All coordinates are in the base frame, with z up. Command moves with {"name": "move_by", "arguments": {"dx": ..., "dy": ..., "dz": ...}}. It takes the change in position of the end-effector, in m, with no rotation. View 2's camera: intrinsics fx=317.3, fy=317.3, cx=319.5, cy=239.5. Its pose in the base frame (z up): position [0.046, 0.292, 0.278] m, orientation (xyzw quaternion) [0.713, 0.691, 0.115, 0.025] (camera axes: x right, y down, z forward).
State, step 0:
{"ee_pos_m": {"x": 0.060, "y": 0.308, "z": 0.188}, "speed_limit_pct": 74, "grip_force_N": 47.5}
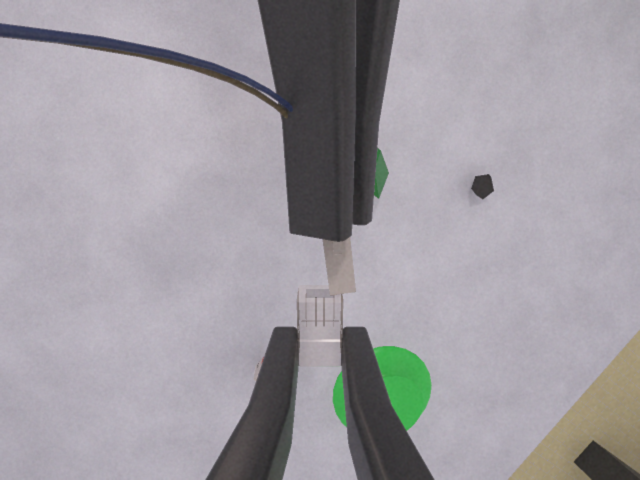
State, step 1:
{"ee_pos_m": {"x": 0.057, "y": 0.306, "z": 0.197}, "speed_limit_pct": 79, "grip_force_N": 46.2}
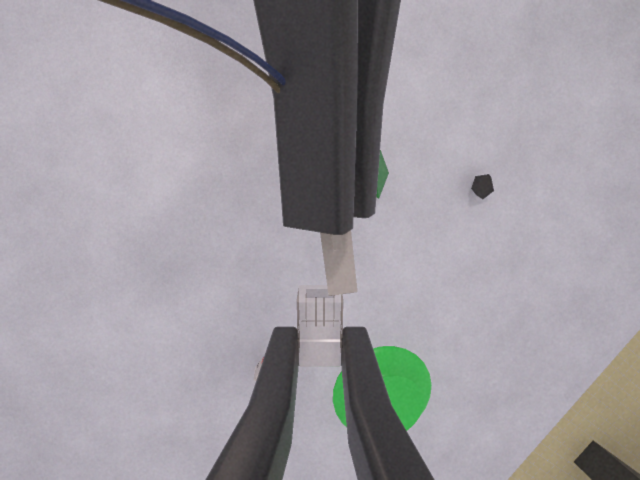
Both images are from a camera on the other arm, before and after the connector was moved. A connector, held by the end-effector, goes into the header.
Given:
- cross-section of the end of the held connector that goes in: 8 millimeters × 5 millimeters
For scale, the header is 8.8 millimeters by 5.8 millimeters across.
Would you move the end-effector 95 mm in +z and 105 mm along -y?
{"name": "move_by", "arguments": {"dx": 0.000, "dy": -0.105, "dz": 0.095}}
